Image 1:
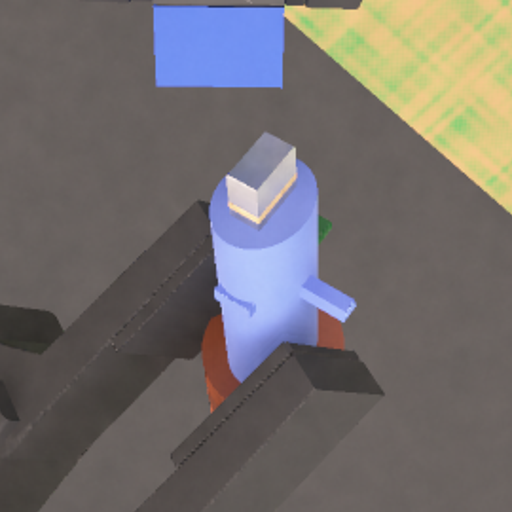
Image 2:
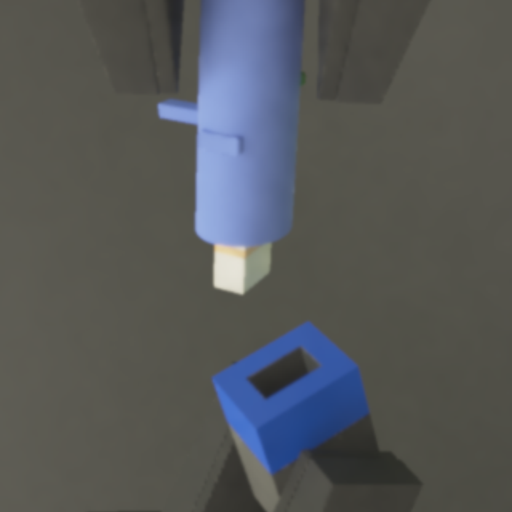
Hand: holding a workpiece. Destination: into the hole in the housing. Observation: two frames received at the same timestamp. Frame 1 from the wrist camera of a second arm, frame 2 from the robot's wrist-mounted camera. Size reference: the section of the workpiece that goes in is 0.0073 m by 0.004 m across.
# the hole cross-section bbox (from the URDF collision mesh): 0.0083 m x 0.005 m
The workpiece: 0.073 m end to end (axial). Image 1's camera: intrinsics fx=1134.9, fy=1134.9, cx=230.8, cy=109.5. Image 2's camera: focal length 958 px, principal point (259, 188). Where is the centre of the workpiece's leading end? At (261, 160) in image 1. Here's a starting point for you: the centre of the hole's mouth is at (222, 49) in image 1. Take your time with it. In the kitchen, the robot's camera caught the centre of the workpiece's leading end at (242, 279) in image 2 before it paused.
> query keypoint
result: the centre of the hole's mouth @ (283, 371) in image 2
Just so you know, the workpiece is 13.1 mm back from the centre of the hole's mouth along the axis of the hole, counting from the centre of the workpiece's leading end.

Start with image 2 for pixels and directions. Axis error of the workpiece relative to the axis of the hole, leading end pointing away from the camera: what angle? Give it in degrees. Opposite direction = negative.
-9.3

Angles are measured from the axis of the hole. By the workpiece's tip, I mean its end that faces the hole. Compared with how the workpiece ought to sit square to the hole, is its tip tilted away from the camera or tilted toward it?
Toward it

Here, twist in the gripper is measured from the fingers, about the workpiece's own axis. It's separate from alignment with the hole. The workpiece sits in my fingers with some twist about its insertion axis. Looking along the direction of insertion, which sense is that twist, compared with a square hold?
Clockwise

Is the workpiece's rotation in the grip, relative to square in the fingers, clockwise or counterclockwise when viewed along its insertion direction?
Clockwise

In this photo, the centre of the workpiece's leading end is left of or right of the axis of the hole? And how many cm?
Left, 0.15 cm

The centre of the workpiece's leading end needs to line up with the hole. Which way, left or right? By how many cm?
Right, 0.15 cm

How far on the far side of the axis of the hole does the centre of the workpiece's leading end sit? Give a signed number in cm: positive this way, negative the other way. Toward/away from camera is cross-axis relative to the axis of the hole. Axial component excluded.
0.38

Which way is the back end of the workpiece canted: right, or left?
It's canted right.

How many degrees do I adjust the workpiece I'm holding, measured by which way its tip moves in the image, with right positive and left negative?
17.7°

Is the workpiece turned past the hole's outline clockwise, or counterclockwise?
counterclockwise
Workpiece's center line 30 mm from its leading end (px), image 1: (270, 303)
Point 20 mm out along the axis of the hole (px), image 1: (223, 211)
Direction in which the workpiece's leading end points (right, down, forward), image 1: [-0.06, -0.64, -0.77]
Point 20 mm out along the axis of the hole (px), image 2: (246, 249)
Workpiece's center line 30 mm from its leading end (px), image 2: (251, 41)
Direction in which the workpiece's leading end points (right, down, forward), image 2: [-0.04, 0.94, 0.35]
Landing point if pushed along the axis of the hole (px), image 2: (266, 356)
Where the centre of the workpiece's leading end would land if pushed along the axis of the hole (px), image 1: (262, 50)
